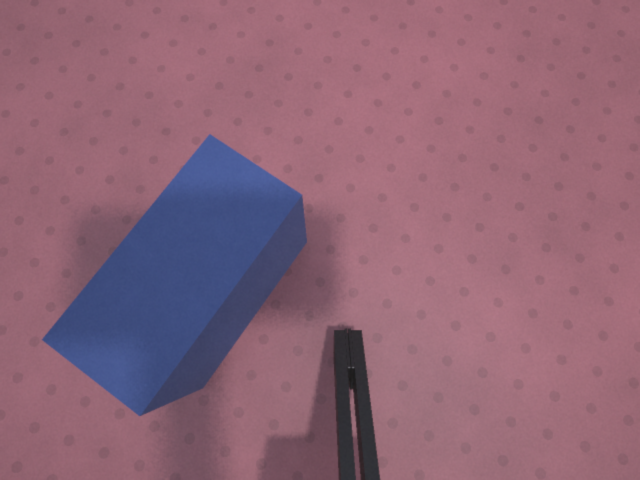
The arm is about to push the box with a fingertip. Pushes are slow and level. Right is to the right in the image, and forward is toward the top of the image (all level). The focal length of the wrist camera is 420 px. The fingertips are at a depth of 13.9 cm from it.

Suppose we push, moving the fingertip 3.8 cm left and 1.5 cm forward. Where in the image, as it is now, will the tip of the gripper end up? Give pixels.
(234, 293)

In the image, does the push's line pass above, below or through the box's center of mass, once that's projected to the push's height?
Through it

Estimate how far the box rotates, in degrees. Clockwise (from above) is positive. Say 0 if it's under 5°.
0

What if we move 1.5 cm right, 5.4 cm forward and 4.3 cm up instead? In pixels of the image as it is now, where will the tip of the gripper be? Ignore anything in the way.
(412, 127)

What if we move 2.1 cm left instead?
(282, 339)

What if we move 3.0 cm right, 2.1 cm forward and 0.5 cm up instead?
(437, 274)
